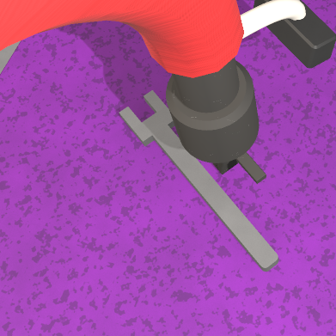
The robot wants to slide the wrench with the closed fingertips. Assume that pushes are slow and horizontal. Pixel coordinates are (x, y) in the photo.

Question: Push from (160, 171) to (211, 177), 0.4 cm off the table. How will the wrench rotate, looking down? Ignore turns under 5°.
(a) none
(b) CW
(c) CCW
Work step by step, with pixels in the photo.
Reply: In the photo, it goes mostly right.
The center of mass is at (195, 173).
The push's line passes through the center of mass.
Pushing right, through the center of mass, slides it with almost no turn.
Answer: a
